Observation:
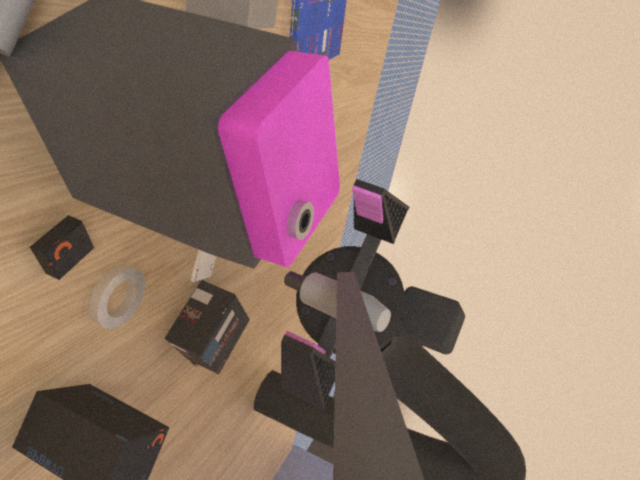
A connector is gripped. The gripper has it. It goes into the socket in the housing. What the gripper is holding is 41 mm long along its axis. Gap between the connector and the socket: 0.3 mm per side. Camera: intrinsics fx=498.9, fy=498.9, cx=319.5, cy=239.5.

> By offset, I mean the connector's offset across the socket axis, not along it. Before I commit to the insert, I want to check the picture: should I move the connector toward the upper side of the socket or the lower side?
Move it toward the upper side in the picture.
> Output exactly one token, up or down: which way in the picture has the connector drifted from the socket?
down
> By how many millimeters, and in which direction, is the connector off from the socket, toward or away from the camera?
11.7 mm toward the camera
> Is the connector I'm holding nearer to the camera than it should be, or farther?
It's nearer than it should be.
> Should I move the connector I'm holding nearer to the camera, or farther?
I should move it farther.
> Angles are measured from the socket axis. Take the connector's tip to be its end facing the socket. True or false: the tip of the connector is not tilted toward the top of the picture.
False
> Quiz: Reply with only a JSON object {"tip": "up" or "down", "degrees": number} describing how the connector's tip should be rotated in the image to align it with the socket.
{"tip": "down", "degrees": 3.4}
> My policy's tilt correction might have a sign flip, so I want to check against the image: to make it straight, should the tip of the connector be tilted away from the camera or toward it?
The tip should be tilted toward the camera.
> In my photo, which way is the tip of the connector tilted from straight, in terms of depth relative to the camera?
Away from the camera
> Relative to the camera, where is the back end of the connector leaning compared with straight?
Toward the camera
